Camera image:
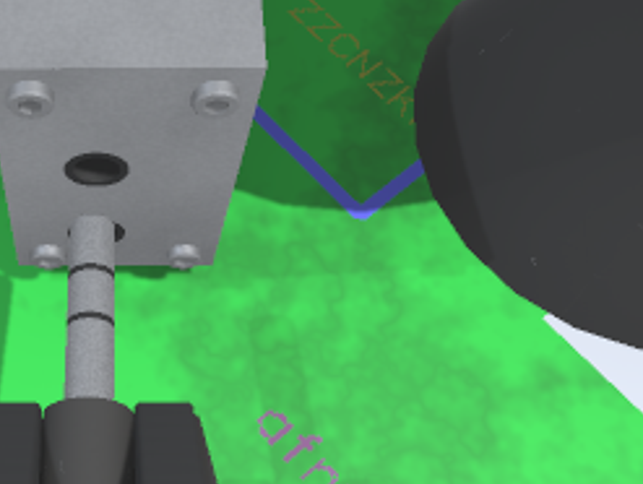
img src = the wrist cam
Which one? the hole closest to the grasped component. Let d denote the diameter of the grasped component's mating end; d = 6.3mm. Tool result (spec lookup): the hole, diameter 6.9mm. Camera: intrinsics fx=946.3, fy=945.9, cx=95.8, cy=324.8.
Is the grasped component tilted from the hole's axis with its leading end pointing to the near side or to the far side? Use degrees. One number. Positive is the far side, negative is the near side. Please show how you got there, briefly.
If it were straight, the grasped component would be seen about 63° from end-on
It's seen about 54° from end-on
Its rear end leans 63 - 54 = 9° to the near side, so its leading end points to the far side
Final answer: 9
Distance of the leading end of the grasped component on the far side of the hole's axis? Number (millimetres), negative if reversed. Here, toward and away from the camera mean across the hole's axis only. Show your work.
Leading end at (92, 222), hole at (96, 169)
Gap along the axis ≈ 8.6 mm
Pushed straight in, it lands at (92, 168)
Its miss has a component of 1.0 px to the near side
Scale that way ≈ 3.52 px/mm
Offset = 1.0 / 3.52 = 0.3 mm
Final answer: -0.3
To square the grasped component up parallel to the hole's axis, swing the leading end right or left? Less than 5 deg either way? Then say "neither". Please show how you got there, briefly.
Leading end at (92, 222)
30 mm back along its center line: (88, 416)
If it were straight, that would be at (92, 428)
The difference has a component of 4.0 px left
At about 7.83 px/mm, that's 4.0 / 7.83 = 0.5 mm
Its rear end leans asin(0.5 / 30) = 1° that way, so its leading end points right
Final answer: neither
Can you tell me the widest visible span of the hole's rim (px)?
48 px
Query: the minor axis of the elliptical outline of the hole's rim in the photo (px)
24 px
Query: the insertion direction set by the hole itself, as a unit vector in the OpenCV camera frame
[0.00, -0.93, 0.36]
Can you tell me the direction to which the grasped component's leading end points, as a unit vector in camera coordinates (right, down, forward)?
[0.02, -0.87, 0.50]
